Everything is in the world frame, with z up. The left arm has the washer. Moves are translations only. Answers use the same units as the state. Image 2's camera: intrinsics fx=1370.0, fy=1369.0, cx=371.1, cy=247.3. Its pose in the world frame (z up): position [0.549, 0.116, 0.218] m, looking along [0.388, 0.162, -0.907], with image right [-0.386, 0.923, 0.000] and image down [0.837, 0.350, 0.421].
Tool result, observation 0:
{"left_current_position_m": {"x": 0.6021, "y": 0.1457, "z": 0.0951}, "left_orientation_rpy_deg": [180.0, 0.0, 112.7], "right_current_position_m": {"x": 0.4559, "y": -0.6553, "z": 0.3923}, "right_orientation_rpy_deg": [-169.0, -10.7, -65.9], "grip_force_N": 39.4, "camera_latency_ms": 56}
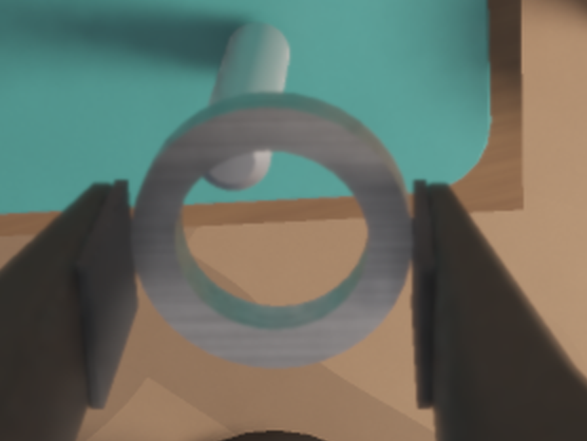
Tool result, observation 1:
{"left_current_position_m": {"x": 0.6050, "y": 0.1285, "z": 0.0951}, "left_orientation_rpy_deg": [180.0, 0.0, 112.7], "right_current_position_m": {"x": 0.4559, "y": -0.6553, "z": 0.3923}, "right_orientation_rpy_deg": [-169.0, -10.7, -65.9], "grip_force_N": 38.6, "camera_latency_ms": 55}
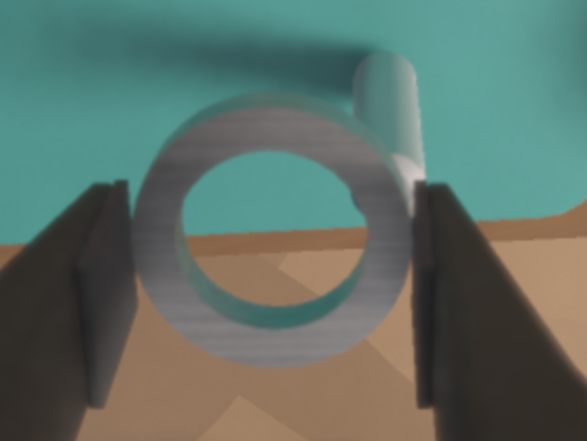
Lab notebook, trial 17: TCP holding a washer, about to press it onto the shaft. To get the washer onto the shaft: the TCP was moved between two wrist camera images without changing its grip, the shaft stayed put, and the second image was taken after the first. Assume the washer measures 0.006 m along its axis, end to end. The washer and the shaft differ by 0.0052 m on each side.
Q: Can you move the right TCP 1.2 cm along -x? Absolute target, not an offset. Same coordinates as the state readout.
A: {"x": 0.4439, "y": -0.6553, "z": 0.3923}

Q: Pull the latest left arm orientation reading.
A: [180.0, 0.0, 112.7]
